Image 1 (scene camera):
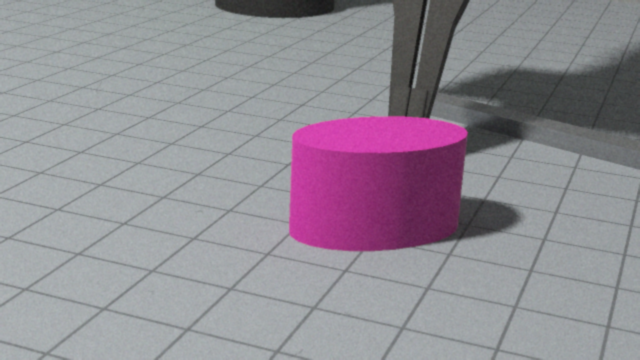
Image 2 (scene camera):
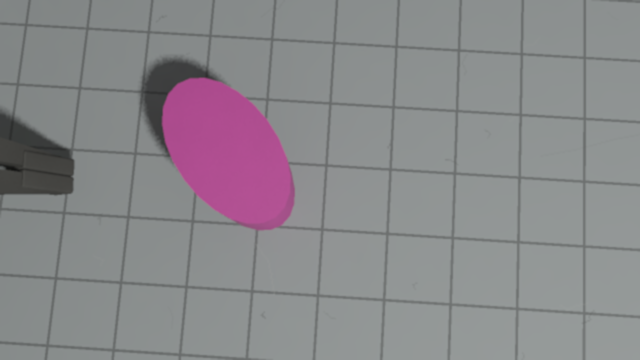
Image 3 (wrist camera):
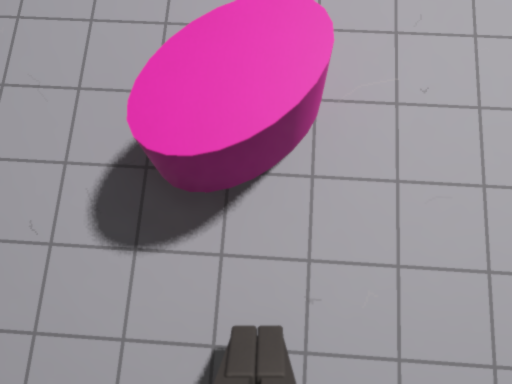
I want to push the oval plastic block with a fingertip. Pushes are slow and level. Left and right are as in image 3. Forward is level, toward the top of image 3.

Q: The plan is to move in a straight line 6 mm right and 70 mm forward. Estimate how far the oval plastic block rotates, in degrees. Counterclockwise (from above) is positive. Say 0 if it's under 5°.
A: 17

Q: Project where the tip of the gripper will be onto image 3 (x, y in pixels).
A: (274, 119)

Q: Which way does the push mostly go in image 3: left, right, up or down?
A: up
